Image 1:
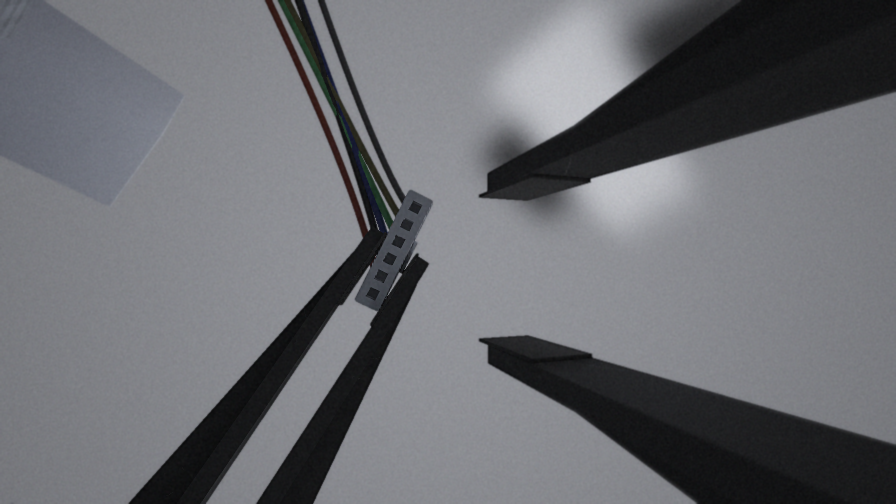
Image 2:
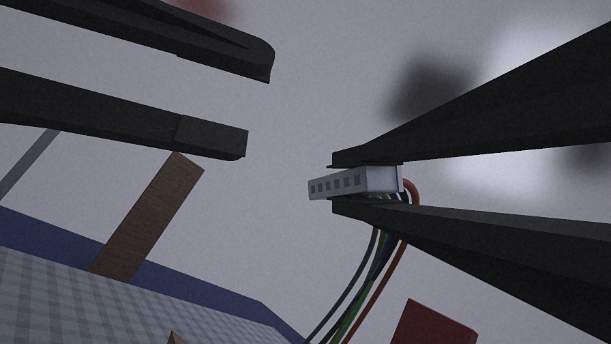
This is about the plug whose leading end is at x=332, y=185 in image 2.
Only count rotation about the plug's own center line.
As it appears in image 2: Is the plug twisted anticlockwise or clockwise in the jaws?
anticlockwise

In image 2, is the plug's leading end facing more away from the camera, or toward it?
toward

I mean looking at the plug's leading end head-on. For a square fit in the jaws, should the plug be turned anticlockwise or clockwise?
clockwise
